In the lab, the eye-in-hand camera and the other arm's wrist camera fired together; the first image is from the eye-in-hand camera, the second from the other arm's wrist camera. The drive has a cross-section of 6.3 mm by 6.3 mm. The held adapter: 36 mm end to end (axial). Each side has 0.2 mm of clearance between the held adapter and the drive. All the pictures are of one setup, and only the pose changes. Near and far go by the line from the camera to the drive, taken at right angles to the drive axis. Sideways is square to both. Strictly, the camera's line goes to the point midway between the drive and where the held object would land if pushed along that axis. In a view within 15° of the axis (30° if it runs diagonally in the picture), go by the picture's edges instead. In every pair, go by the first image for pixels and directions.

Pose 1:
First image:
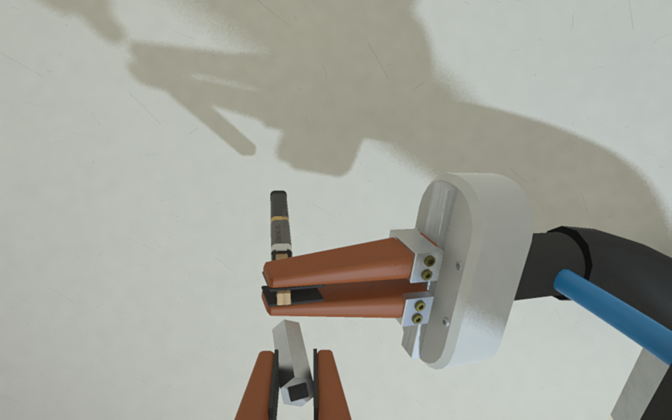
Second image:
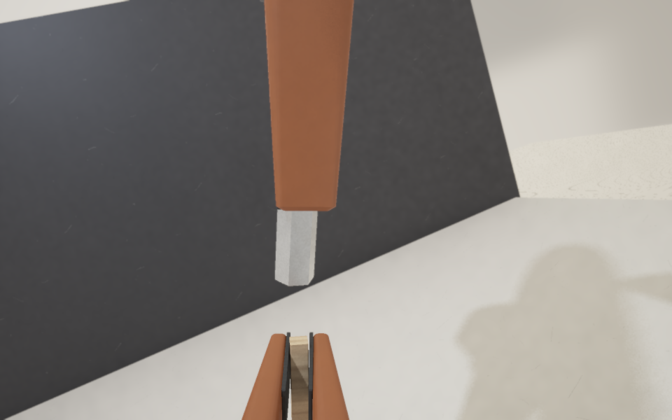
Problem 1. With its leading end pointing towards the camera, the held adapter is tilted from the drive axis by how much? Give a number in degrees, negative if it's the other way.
-3
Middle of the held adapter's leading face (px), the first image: (287, 332)

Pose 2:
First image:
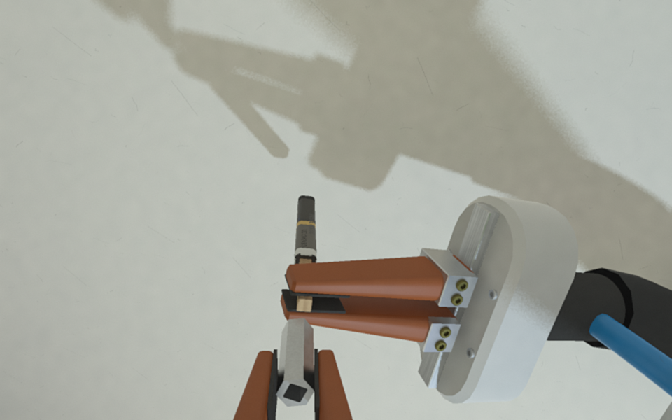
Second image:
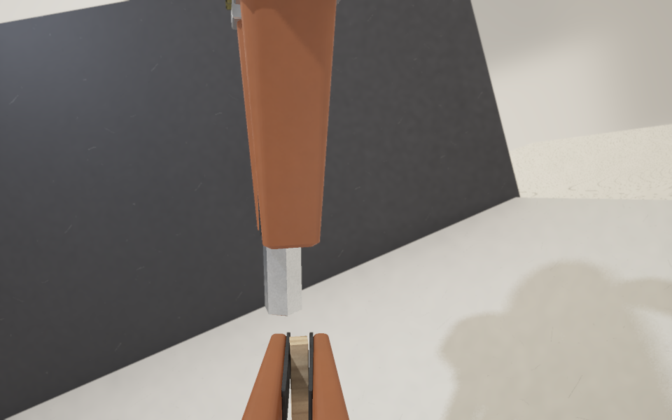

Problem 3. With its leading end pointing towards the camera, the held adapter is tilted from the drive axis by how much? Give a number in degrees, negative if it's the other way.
0
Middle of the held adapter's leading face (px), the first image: (297, 329)

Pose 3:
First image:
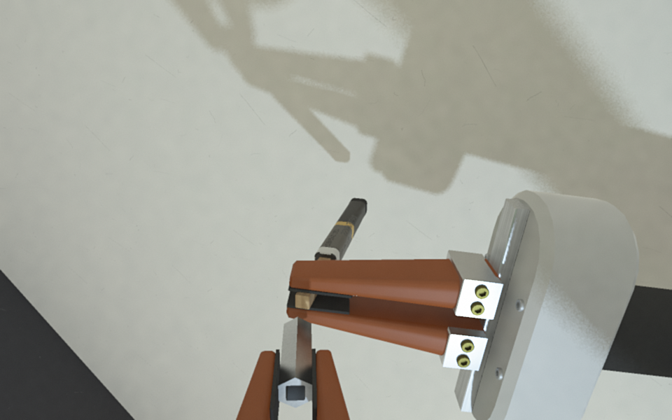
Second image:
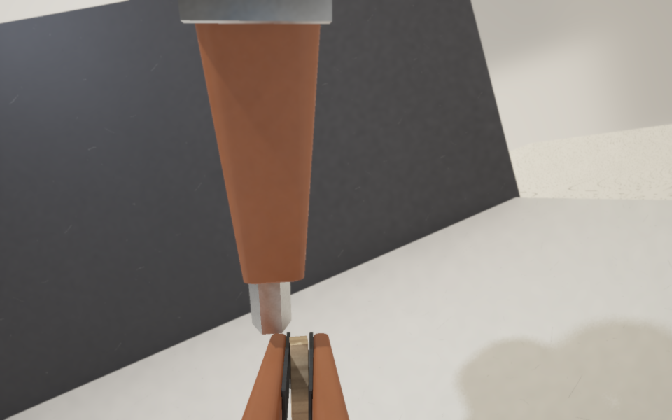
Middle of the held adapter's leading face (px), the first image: (297, 329)
